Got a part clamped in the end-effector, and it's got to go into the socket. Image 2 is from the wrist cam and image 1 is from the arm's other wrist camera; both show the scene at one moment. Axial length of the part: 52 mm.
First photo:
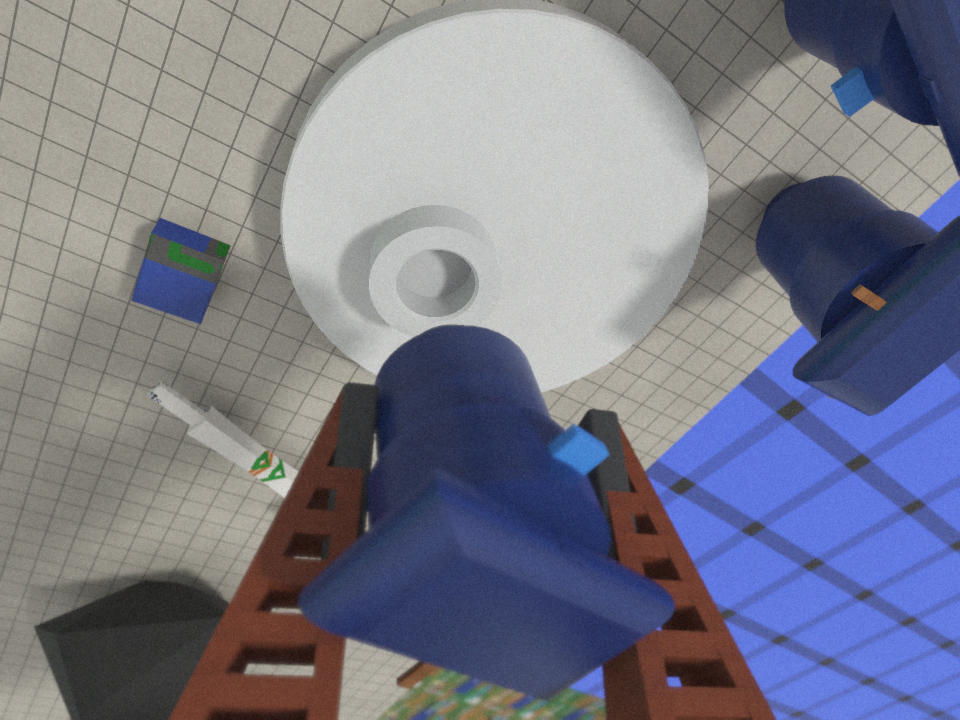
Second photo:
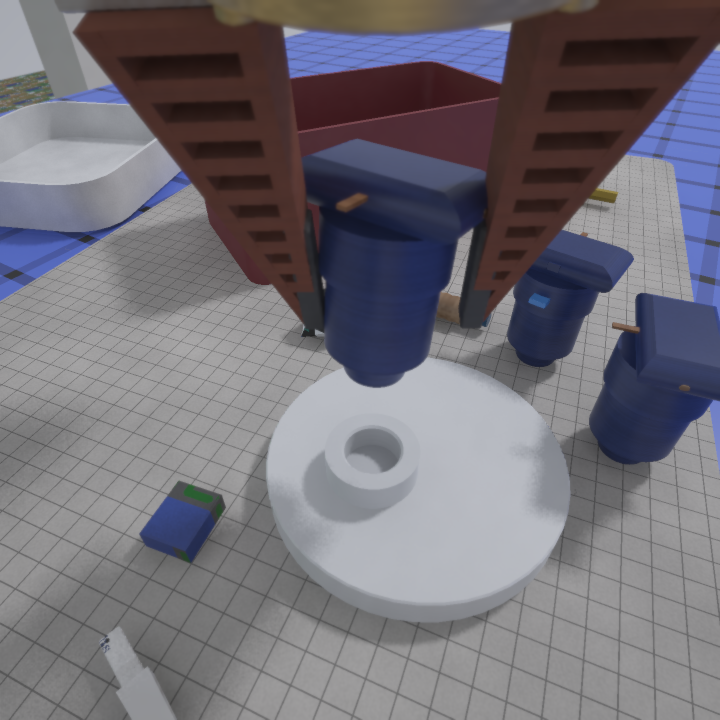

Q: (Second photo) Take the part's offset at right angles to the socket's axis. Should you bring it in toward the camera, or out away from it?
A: In toward the camera
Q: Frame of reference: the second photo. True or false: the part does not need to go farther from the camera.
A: True
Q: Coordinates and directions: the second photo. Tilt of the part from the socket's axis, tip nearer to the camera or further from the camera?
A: Nearer
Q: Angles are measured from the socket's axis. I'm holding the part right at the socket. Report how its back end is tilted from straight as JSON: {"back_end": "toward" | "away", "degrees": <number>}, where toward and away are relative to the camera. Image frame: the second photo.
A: {"back_end": "away", "degrees": 3}
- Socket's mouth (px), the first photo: (436, 286)
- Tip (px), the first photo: (447, 361)
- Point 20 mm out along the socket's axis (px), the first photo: (441, 343)
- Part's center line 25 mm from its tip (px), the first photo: (470, 463)
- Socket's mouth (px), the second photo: (372, 448)
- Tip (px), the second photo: (374, 368)
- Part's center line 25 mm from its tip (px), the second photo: (383, 284)
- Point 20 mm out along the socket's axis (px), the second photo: (373, 402)
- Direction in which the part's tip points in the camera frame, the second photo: [-0.06, 0.78, 0.63]
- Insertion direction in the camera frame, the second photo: [0.00, 0.74, 0.67]
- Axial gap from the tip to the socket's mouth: 29.4 mm
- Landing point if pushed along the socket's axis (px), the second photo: (372, 440)
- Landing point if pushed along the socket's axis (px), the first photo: (438, 273)
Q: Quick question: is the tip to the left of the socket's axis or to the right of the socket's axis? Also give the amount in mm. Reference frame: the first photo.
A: 0.7 mm right
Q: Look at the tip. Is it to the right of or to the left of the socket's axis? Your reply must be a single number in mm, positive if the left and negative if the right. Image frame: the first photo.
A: -0.7
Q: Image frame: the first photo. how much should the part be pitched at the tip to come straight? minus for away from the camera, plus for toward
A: +2°
